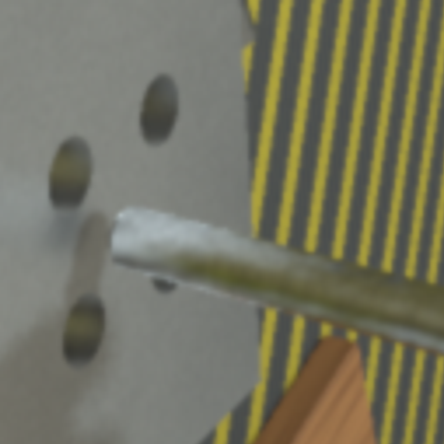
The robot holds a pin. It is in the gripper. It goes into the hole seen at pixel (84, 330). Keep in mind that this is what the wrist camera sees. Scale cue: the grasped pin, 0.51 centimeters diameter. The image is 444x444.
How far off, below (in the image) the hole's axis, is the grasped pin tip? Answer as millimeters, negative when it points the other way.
-8.2
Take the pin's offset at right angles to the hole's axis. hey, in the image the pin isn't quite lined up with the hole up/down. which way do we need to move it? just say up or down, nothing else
down
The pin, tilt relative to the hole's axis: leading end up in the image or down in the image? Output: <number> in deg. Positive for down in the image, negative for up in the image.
-2.9
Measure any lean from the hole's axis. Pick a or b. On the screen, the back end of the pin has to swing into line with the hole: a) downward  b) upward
b
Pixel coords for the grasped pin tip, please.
(119,234)
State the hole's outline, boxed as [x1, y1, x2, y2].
[62, 292, 105, 369]
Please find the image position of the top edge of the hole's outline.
(92,292)
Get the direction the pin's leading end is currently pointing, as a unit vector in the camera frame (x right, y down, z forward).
[-0.87, -0.17, 0.47]
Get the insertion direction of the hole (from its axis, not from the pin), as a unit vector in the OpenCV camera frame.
[-0.87, -0.11, 0.49]
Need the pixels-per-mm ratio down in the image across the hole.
12.4
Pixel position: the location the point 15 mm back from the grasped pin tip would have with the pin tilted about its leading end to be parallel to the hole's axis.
(283,268)
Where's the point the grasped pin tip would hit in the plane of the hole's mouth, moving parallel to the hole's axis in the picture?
(95,229)
